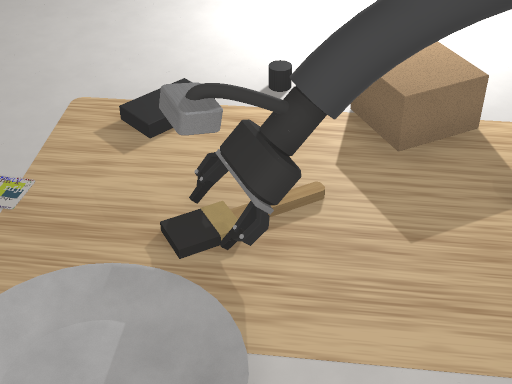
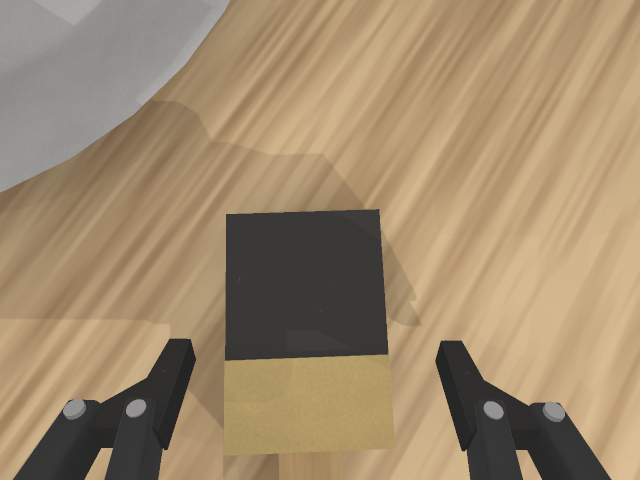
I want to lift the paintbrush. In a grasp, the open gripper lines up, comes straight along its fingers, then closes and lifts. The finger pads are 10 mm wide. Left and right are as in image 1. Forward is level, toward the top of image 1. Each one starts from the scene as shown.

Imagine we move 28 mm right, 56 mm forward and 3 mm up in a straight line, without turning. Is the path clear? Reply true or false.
false

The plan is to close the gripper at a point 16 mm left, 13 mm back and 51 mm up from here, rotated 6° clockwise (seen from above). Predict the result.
The fingers miss it, and close on air.

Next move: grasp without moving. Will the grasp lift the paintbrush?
Yes

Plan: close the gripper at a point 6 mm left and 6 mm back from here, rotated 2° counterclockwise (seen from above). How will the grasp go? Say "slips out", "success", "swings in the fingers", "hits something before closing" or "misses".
success

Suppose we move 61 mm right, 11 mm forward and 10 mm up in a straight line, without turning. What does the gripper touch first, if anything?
Nothing

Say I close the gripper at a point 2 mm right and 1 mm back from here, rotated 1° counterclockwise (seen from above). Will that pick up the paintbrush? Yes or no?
Yes
